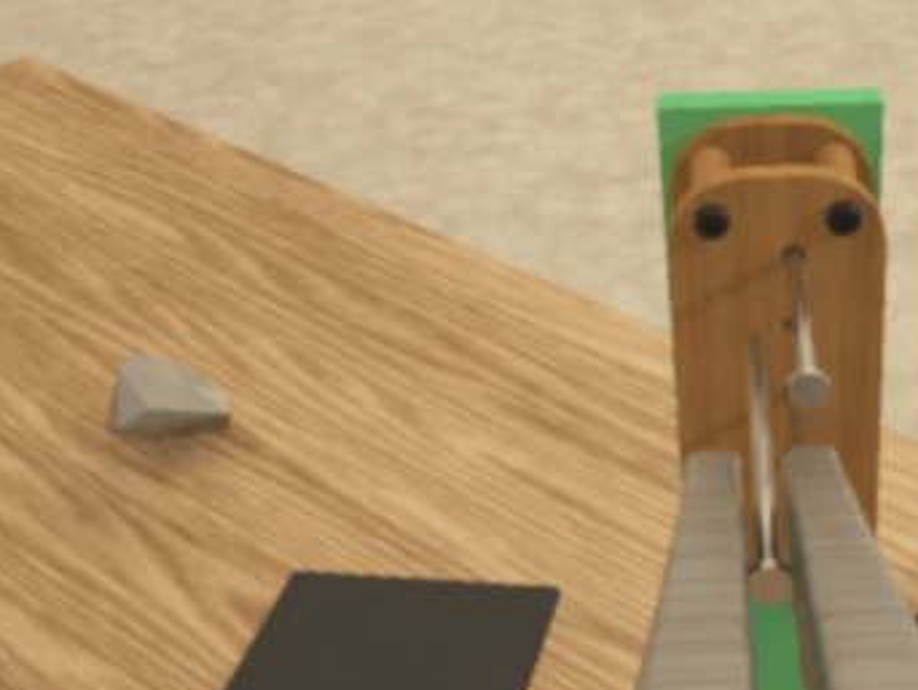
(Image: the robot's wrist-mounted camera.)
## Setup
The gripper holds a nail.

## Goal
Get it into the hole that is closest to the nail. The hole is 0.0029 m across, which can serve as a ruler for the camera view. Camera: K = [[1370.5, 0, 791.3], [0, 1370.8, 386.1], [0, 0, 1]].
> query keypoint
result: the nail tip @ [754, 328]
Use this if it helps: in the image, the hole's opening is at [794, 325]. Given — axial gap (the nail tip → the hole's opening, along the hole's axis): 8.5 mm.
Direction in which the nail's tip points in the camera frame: [-0.05, -0.57, 0.82]
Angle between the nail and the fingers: 14 degrees
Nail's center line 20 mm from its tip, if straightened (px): [760, 427]
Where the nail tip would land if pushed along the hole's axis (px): [752, 292]
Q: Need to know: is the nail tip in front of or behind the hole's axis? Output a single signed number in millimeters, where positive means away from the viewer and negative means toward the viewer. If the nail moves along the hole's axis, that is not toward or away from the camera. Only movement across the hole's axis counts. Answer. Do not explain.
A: -5
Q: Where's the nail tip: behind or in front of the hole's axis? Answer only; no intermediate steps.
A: In front
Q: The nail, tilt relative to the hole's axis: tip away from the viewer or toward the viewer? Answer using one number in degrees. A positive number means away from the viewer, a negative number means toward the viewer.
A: 0
